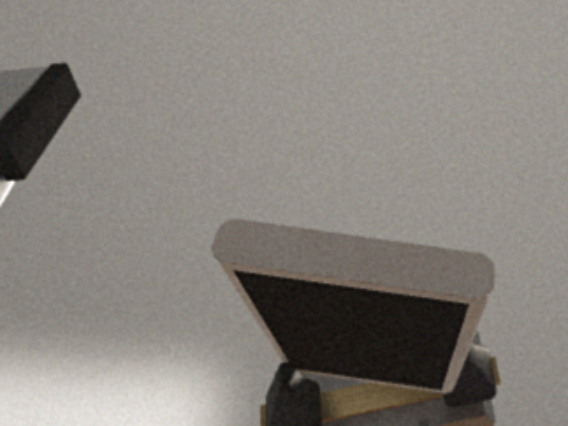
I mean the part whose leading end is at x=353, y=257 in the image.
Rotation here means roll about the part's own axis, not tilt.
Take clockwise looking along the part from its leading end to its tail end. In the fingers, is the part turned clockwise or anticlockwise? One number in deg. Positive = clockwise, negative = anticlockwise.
17.1

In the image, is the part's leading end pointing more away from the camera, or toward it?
Toward

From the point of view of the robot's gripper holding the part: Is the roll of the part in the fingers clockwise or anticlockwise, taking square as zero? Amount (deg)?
17.1° anticlockwise

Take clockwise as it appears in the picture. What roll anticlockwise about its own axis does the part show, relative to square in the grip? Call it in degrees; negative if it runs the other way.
-17.1

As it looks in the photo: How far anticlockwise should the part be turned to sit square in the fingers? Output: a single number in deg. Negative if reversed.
17.1
